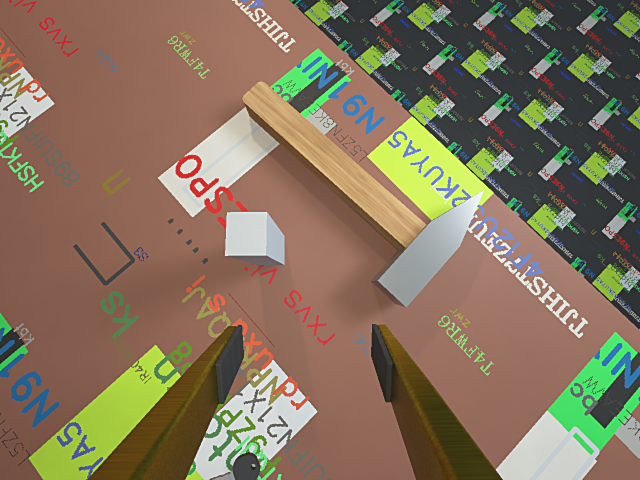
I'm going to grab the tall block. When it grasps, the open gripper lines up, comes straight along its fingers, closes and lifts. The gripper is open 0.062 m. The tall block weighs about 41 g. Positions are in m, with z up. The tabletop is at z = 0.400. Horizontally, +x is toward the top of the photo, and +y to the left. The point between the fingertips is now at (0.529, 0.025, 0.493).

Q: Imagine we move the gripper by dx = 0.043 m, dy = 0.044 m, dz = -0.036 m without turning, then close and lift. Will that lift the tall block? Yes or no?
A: Yes
